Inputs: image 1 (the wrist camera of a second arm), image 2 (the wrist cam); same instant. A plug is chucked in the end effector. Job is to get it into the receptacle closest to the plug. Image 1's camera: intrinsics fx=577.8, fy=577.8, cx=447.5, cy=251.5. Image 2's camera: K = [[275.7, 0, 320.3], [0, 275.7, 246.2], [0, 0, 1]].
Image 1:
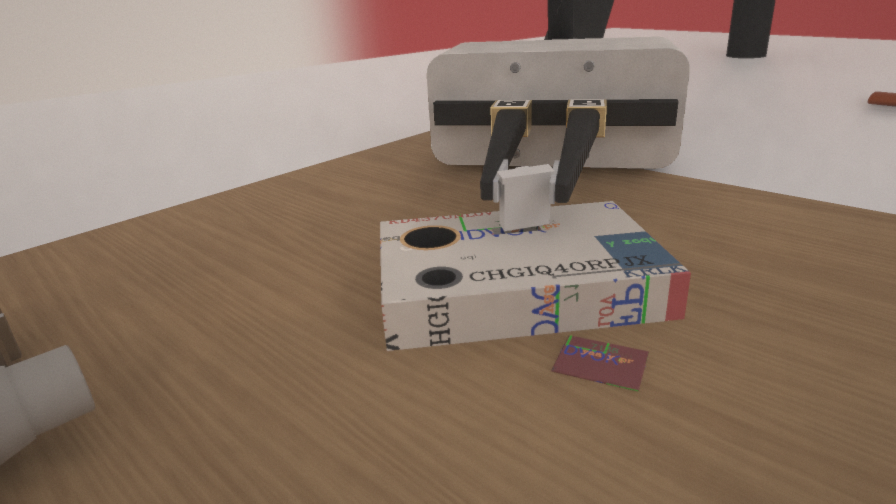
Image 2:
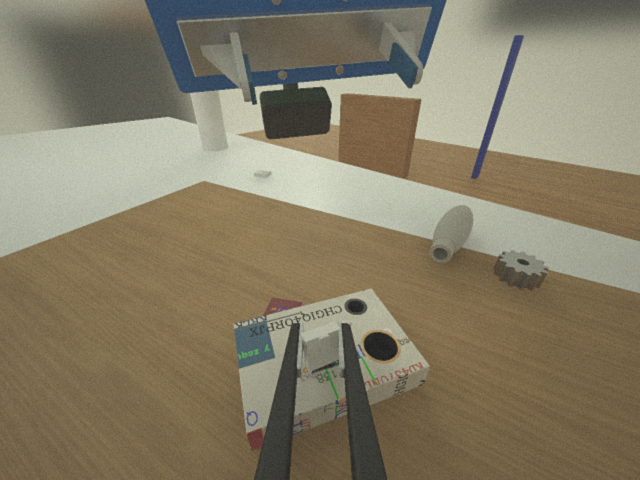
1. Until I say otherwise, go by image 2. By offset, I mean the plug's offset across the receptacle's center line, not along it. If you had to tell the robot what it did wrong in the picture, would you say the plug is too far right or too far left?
I'd say it's too far left.
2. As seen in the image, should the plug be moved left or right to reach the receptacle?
Right
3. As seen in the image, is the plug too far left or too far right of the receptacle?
Too far left
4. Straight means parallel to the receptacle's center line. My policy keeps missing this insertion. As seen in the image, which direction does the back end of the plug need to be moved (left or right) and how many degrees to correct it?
Right, 2 degrees
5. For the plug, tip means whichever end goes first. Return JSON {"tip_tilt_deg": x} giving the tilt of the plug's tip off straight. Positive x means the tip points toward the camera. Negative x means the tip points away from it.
{"tip_tilt_deg": 7}
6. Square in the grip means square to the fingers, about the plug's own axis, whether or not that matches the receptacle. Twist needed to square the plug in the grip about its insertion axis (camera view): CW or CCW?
CW
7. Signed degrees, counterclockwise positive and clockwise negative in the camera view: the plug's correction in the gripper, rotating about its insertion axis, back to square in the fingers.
-26°
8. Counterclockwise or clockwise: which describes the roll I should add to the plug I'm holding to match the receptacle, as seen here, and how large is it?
Clockwise, 6°.
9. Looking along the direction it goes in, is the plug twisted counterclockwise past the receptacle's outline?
Yes.
